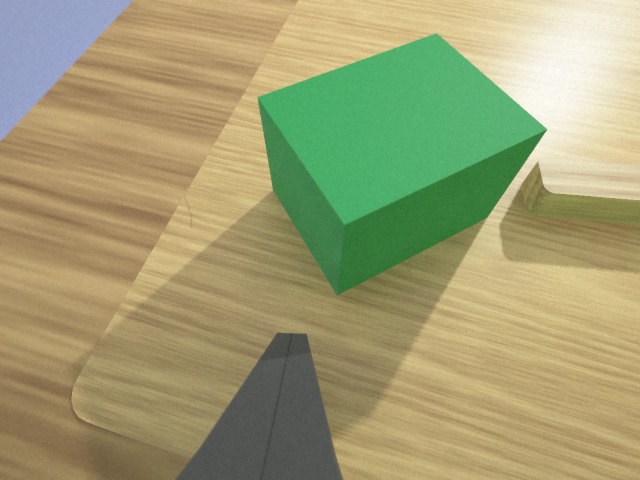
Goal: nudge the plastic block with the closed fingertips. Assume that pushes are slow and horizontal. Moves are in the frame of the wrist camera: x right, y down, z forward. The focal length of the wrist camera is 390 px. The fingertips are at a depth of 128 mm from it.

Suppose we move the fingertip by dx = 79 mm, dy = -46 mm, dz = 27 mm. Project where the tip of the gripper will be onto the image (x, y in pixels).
[496, 210]

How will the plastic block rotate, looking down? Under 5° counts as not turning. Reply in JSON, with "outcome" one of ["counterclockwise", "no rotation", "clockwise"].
{"outcome": "no rotation"}
